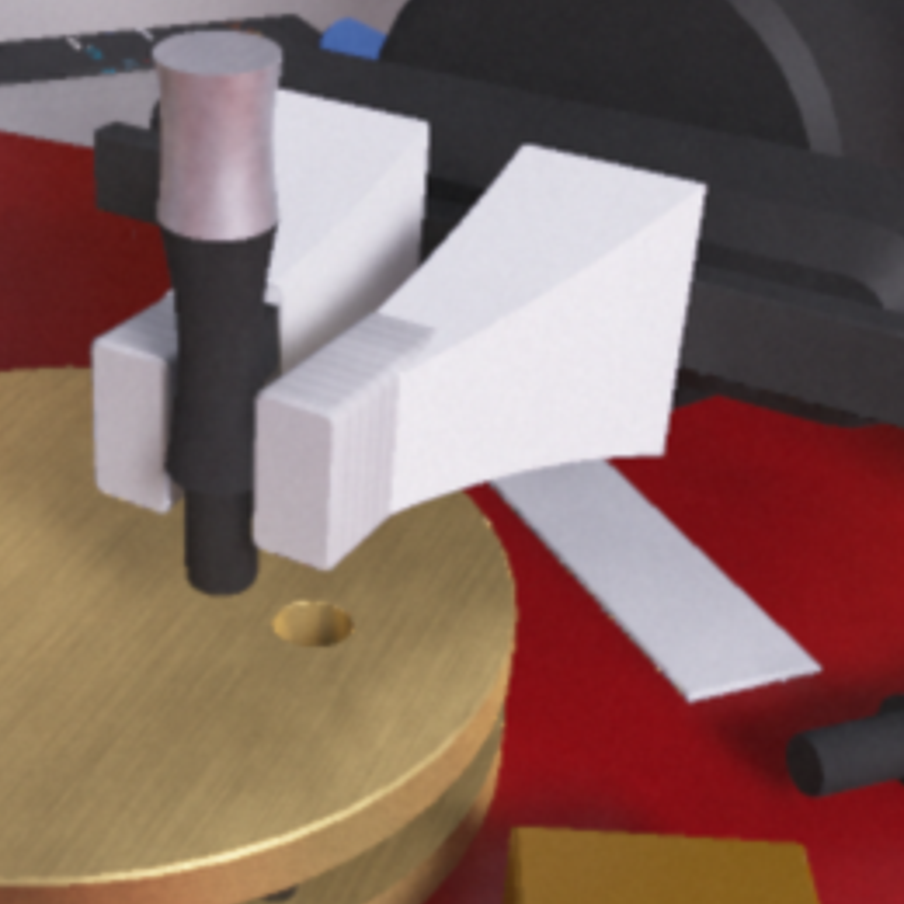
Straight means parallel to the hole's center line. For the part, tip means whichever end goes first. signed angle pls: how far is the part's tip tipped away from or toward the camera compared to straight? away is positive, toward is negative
+2°
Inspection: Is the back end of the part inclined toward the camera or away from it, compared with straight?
The back end is inclined 2° toward the camera.
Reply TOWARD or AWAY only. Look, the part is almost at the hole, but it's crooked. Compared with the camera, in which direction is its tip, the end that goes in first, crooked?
AWAY
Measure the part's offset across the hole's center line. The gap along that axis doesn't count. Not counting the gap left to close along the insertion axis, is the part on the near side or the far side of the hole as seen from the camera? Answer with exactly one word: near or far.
near
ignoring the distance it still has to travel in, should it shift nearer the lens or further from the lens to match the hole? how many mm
further from the lens, 6.3 mm
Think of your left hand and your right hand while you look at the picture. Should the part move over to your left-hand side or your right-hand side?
It should move over to the right-hand side.
